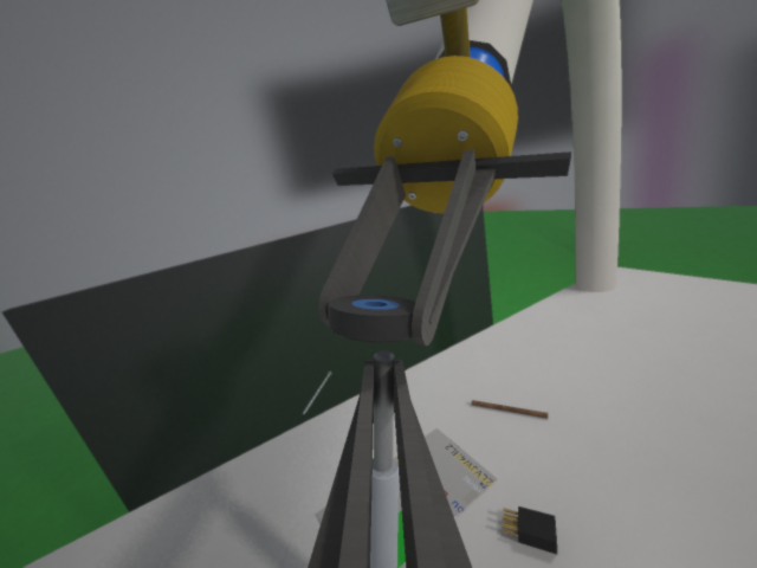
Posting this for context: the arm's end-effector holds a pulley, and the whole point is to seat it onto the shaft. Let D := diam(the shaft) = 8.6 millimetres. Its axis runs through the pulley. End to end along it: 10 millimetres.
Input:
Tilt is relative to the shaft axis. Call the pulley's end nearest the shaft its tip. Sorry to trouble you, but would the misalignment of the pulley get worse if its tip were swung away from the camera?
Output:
No

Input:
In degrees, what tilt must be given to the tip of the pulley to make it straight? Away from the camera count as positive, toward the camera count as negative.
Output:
+4°

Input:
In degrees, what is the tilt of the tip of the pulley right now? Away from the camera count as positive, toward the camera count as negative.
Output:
-4°

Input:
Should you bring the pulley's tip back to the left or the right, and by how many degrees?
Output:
The right, 2°

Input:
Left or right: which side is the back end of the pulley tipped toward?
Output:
Right

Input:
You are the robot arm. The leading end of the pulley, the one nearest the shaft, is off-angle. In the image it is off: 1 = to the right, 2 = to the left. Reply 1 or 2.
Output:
2

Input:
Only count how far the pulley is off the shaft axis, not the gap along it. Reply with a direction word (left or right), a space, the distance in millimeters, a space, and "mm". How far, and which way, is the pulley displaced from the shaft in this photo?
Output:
left 4 mm

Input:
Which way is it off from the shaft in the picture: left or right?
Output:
Left
